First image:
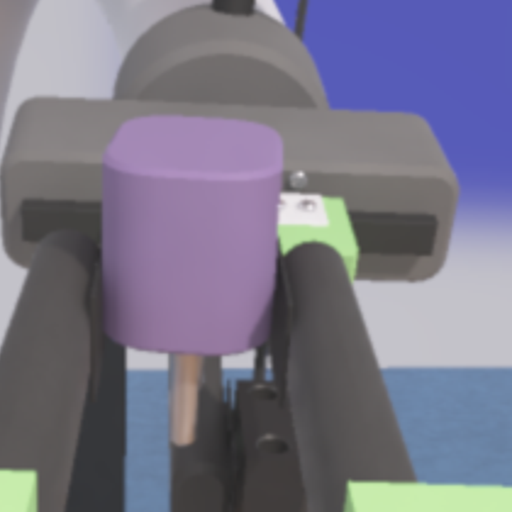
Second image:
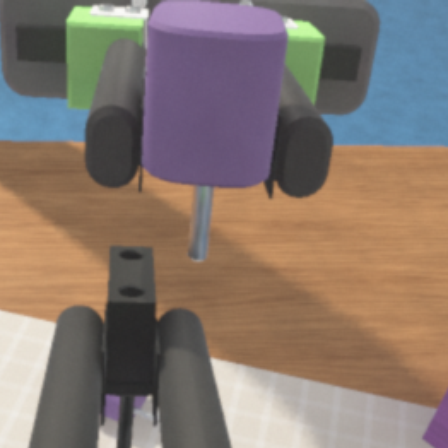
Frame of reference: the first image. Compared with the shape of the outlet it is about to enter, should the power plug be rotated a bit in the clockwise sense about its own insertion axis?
No
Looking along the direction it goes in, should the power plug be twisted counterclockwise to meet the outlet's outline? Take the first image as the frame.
Yes.
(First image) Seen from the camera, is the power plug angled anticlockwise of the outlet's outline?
No
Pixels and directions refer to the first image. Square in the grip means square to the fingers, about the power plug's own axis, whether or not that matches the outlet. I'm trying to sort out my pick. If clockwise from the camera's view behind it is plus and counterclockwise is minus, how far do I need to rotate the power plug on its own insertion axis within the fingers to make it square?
-4.0°
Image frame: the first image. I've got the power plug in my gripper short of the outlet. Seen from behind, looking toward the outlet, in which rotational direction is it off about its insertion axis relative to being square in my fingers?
Clockwise
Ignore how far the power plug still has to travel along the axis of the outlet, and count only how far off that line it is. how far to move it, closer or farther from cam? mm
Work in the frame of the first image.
farther, 9 mm
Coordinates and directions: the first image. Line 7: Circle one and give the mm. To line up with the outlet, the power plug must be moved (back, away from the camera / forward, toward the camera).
Back, away from the camera, 9 mm
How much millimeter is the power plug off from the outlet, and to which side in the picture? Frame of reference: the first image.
14 mm to the left
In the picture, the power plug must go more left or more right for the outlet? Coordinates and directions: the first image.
More right
